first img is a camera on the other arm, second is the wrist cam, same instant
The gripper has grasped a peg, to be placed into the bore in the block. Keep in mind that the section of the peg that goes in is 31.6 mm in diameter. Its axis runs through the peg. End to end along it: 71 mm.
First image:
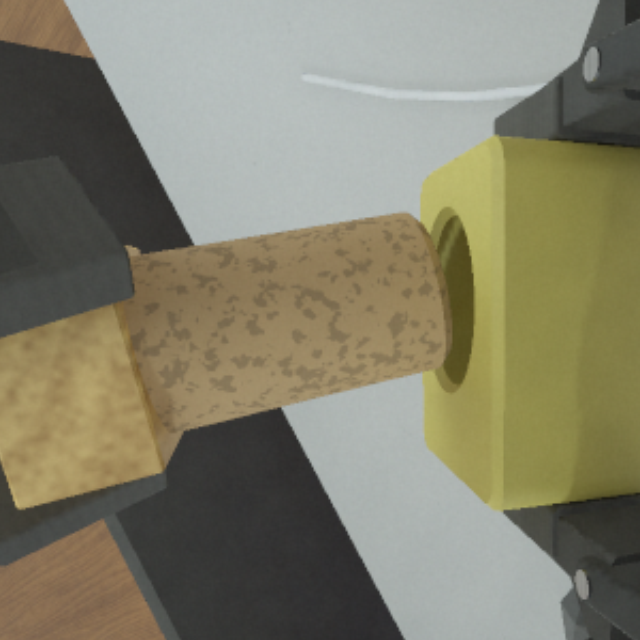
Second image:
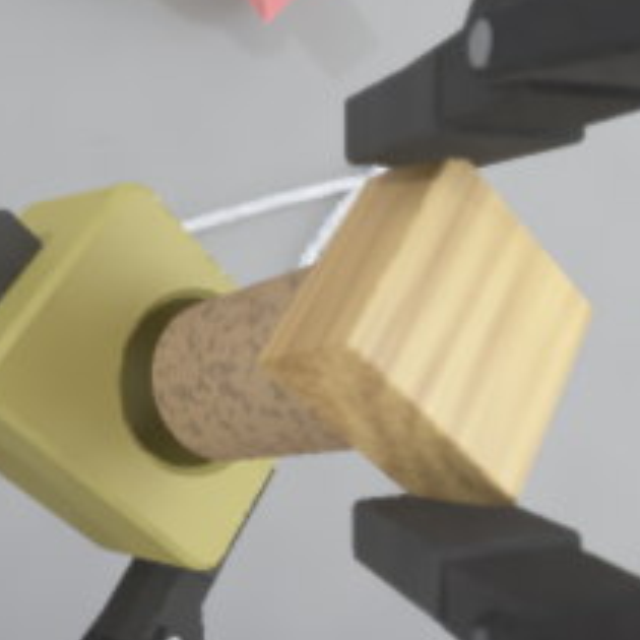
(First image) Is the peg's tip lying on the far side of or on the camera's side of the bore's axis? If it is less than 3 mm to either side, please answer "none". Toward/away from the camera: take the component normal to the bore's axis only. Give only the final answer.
none
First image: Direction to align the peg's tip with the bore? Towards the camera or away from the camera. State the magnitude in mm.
towards, 2.1 mm
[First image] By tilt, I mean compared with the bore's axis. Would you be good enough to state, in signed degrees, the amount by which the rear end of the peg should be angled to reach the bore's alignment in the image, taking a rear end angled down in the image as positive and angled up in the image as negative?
-11°
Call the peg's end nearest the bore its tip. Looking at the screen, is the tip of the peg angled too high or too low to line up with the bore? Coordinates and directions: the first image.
Too high
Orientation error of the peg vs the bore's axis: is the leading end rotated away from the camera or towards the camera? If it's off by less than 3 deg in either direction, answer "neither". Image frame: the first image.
neither
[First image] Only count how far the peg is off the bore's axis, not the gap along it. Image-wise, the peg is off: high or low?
High
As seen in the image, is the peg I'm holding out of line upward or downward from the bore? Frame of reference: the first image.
upward
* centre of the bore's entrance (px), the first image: (446, 301)
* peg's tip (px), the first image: (429, 289)
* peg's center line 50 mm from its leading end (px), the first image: (158, 345)
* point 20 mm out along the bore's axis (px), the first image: (343, 302)
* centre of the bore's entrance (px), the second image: (199, 382)
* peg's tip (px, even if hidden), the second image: (221, 381)
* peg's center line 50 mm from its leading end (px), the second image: (387, 345)
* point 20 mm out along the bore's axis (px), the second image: (269, 384)
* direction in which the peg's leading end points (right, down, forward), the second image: [-0.66, 0.10, 0.75]
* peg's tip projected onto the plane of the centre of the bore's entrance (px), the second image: (212, 381)
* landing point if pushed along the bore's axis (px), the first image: (443, 289)
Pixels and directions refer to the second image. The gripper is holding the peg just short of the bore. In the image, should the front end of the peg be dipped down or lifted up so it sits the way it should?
up
